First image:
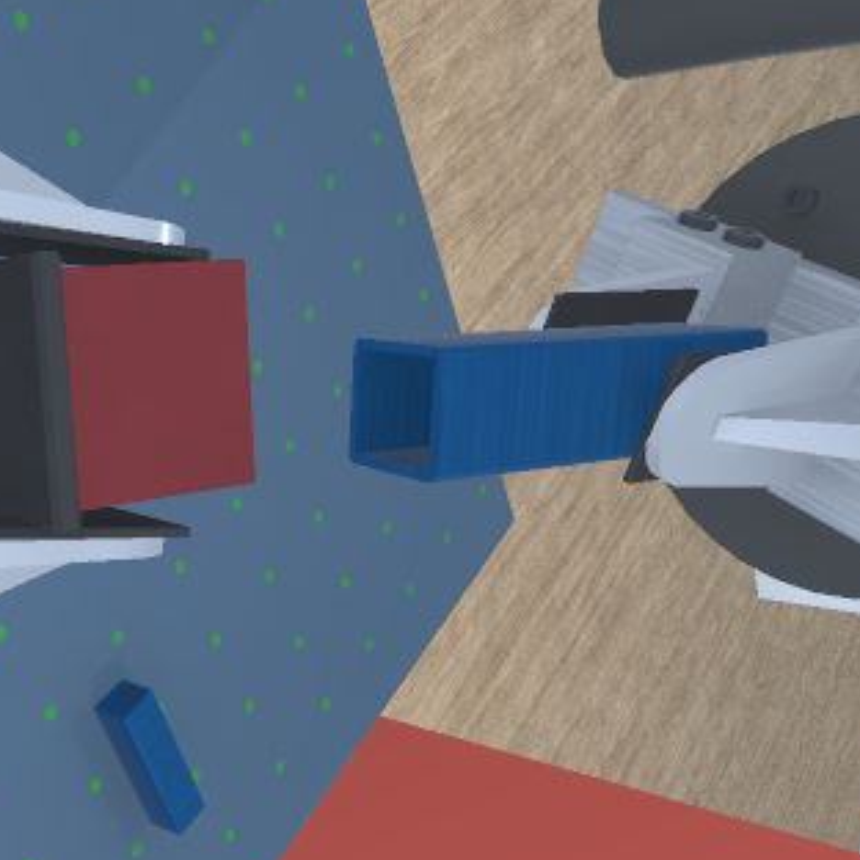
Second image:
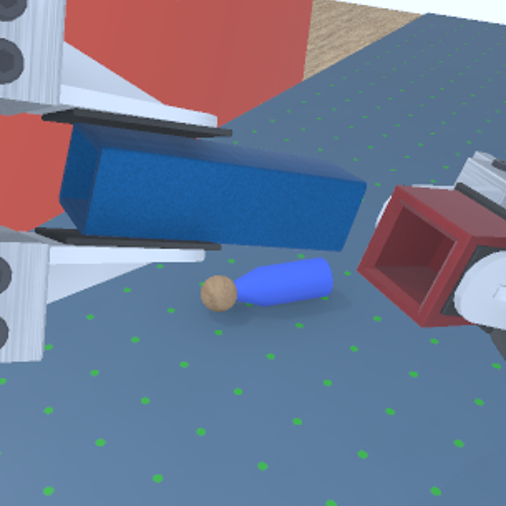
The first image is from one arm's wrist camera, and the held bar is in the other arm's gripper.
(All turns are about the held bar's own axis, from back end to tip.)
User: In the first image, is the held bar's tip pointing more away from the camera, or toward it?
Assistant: toward
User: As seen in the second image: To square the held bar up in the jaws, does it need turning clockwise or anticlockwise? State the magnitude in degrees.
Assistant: 19° anticlockwise
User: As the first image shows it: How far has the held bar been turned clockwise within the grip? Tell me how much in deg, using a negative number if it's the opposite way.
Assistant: -19
